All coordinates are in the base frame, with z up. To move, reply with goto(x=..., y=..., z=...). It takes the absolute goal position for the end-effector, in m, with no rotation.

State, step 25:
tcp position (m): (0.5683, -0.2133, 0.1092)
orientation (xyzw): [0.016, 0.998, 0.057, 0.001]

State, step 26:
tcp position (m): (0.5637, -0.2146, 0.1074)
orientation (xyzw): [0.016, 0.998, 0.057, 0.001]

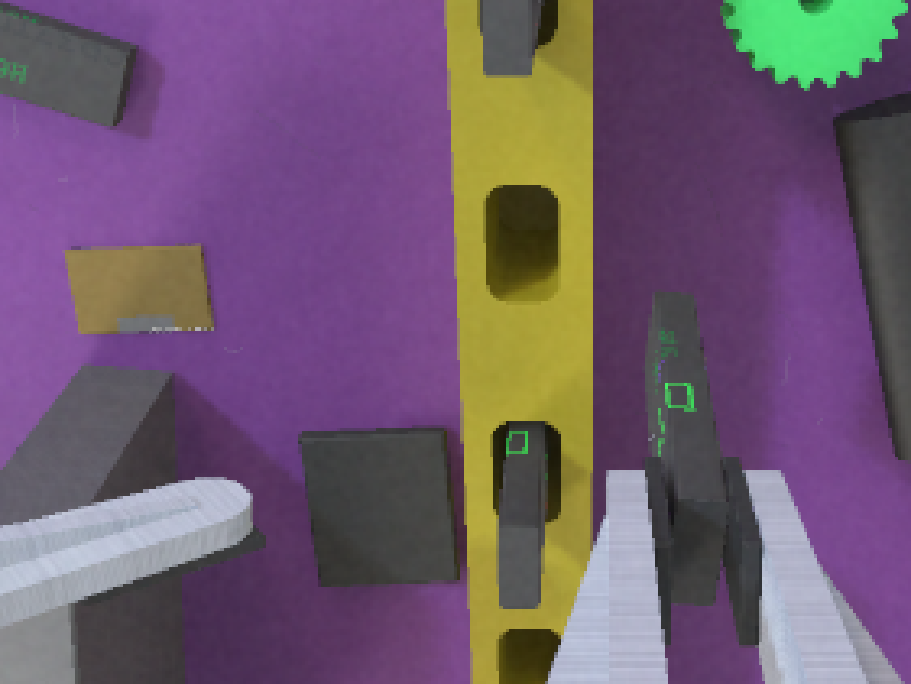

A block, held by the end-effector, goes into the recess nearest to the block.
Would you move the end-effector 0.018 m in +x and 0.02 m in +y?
goto(x=0.5817, y=-0.1946, z=0.1074)
